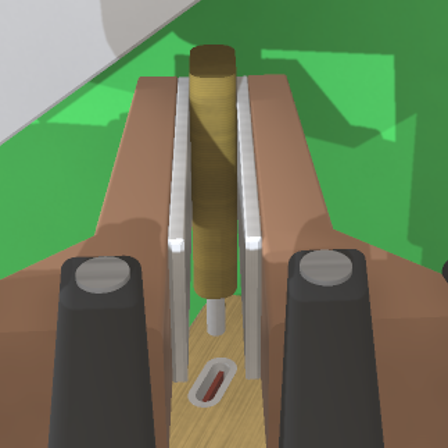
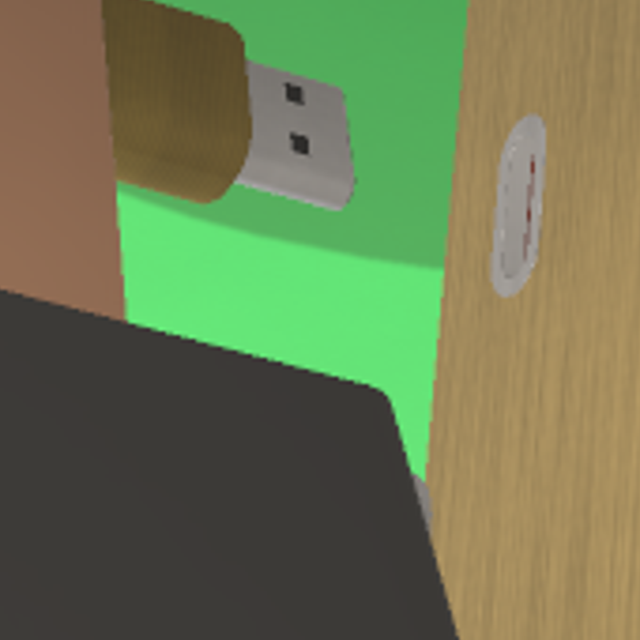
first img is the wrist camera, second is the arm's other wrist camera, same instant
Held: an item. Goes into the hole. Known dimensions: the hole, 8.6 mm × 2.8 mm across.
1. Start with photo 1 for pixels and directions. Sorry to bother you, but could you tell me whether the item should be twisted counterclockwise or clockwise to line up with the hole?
Clockwise
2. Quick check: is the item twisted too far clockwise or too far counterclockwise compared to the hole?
counterclockwise
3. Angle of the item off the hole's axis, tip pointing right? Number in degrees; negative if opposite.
0
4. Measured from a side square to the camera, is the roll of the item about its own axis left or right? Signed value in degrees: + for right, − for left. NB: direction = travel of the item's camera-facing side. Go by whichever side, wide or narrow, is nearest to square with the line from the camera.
0
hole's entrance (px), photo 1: (213, 381)
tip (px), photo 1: (216, 318)
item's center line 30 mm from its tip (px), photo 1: (213, 128)
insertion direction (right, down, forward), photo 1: [-0.02, 0.92, 0.39]
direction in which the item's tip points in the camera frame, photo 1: [-0.02, 0.92, 0.39]
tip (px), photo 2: (340, 149)
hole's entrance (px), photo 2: (519, 204)
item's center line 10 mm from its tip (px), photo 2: (174, 101)
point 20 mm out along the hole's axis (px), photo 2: (195, 112)
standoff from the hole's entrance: 12 mm
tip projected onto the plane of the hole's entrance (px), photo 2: (524, 202)
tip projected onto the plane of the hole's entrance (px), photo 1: (216, 382)
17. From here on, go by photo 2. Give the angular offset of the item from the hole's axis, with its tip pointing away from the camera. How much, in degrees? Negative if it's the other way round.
0
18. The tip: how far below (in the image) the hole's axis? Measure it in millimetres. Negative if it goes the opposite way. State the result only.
0
